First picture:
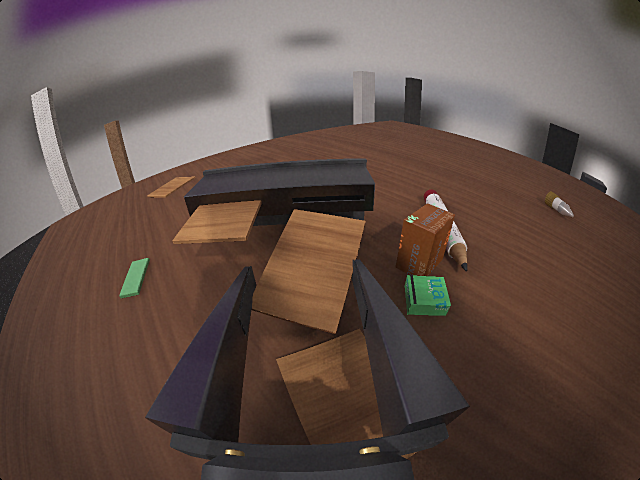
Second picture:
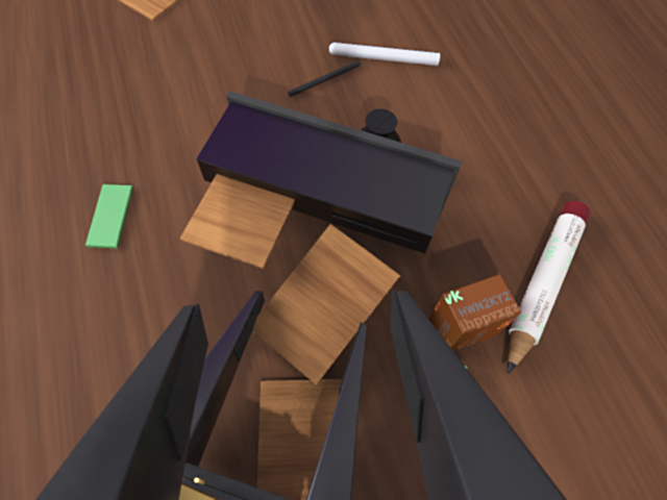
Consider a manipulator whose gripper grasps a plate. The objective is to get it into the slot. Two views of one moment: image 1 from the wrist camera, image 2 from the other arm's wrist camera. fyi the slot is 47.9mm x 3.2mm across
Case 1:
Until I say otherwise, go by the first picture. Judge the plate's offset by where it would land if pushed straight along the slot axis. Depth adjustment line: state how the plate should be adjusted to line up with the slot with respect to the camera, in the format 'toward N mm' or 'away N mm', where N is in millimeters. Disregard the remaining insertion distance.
toward 6.8 mm
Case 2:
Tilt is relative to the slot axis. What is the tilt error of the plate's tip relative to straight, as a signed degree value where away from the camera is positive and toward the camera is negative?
-16°
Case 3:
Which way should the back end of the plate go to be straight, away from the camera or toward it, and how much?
Toward the camera, 16 degrees.
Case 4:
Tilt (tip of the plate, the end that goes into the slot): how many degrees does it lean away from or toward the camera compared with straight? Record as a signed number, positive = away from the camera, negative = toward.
-16°
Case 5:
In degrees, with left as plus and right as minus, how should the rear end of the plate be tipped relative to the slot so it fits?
-20°
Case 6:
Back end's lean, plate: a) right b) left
b
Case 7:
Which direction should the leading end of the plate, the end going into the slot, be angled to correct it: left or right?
left
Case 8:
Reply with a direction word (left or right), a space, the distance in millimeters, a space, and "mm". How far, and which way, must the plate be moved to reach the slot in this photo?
right 1.2 mm
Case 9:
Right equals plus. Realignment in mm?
1.2 mm
